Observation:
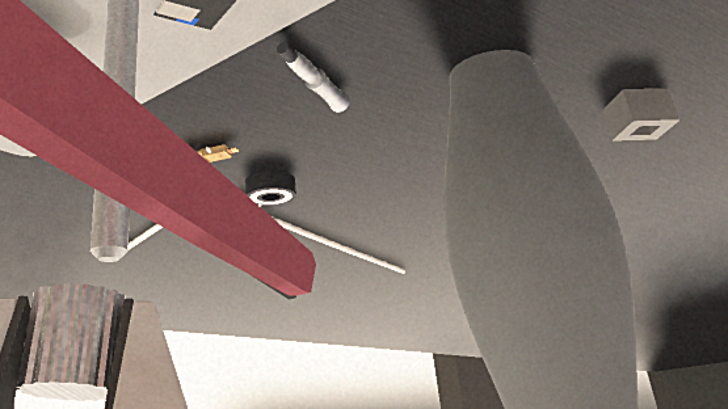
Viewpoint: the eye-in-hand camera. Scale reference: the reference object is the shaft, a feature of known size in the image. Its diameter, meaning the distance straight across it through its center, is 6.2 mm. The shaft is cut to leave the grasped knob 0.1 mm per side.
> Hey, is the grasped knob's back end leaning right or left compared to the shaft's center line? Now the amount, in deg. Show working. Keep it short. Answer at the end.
Leading end at (81, 297)
10 mm back along its center line: (72, 363)
If it were straight, that would be at (76, 364)
The difference has a component of 4.6 px left
At about 6.67 px/mm, that's 4.6 / 6.67 = 0.7 mm
Its back end leans asin(0.7 / 10) = 4° that way, so its leading end points right
Answer: Left, 4°

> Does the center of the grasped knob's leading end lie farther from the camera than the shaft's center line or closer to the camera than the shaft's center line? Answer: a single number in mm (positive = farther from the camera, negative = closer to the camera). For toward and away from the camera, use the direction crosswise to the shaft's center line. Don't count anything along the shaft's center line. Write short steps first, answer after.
Leading end at (81, 297), shaft at (108, 259)
Gap along the axis ≈ 6.3 mm
Pushed straight on, it lands at (84, 258)
Its miss has a component of 0.2 px closer to the camera
Scale that way ≈ 1.65 px/mm
Offset = 0.2 / 1.65 = 0.1 mm
Answer: -0.1

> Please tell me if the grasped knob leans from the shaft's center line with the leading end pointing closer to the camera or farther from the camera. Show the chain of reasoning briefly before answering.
If it were straight, the grasped knob would be seen about 77° from end-on
It's seen about 74° from end-on
Its back end leans 77 - 74 = 3° closer to the camera, so its leading end points farther from the camera
Answer: Farther

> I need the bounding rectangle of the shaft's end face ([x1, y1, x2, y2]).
[98, 256, 118, 262]

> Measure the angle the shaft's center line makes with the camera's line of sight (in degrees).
75°

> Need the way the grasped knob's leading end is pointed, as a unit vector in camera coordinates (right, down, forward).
[0.02, -0.83, 0.56]

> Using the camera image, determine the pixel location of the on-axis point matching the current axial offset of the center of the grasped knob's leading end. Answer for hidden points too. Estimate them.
(106, 298)
